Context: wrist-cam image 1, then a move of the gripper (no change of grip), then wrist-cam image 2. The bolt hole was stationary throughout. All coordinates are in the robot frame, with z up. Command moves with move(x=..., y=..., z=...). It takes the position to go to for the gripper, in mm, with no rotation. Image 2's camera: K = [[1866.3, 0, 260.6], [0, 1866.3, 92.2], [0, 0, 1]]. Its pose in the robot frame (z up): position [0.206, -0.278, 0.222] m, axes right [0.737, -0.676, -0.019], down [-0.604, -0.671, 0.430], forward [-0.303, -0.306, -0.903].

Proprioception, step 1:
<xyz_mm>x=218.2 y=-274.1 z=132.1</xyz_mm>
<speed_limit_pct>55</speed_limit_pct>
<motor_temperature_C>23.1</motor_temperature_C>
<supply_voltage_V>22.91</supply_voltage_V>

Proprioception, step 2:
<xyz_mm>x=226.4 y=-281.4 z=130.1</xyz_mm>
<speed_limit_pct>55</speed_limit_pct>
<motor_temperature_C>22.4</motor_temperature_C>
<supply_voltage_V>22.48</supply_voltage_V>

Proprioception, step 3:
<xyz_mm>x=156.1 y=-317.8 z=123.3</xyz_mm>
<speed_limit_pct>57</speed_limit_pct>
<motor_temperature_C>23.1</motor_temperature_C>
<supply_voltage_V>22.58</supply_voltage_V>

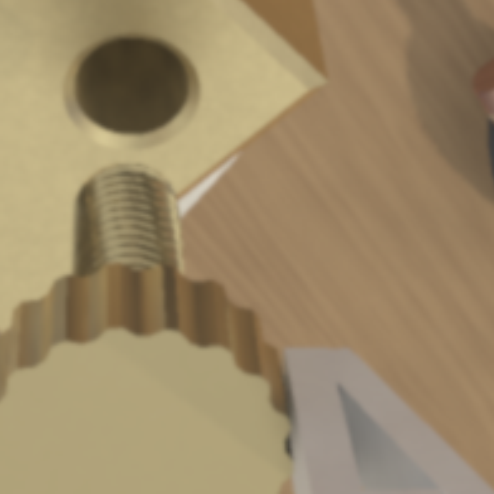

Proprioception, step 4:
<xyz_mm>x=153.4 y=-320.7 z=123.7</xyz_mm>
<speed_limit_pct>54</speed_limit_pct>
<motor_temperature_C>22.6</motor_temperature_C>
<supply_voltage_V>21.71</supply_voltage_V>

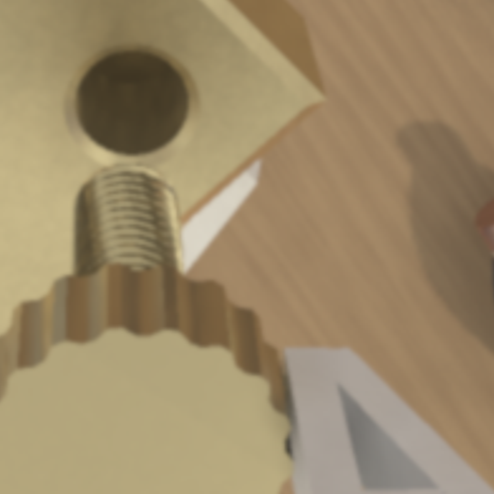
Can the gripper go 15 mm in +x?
move(x=168.4, y=-320.7, z=123.7)

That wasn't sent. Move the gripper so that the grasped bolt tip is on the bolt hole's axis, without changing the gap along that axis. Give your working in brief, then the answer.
Now at x=153.4 y=-320.7 z=123.7
Move by x=3.2 y=2.6 z=-0.3
x: 153.4 + 3.2 = 156.6
y: -320.7 + 2.6 = -318.1
z: 123.7 - 0.3 = 123.4
So: move(x=156.6, y=-318.1, z=123.4)

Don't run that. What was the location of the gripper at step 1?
x=218.2 y=-274.1 z=132.1
